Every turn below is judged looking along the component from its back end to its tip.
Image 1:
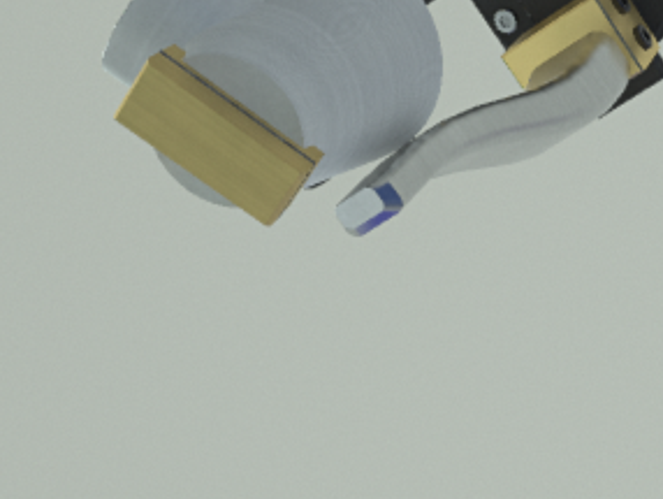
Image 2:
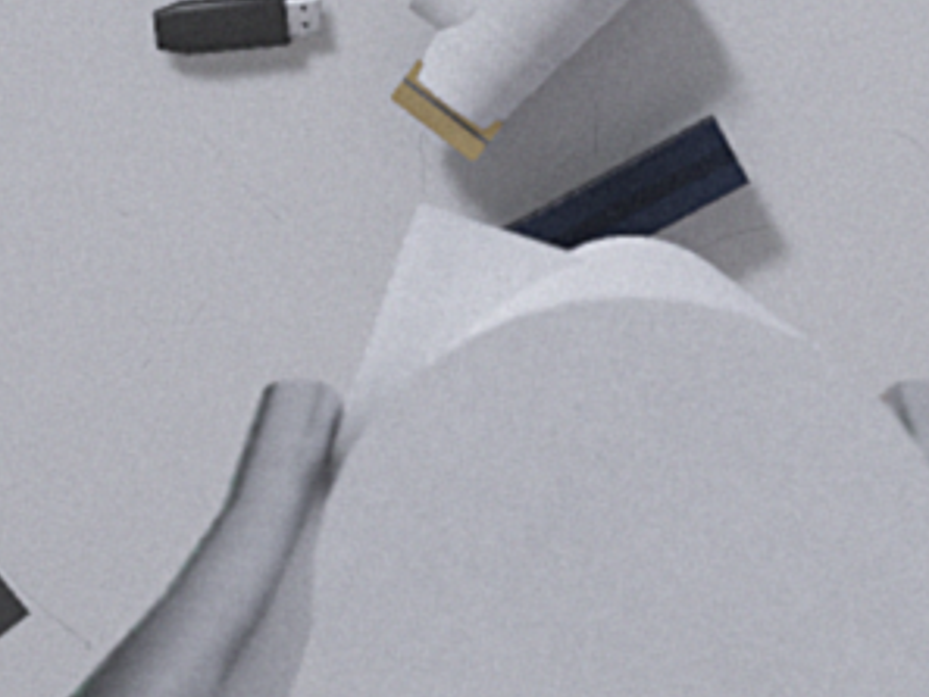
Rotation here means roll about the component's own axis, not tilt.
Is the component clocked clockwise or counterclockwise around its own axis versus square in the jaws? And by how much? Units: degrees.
18.8° clockwise

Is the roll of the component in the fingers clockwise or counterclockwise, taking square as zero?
clockwise
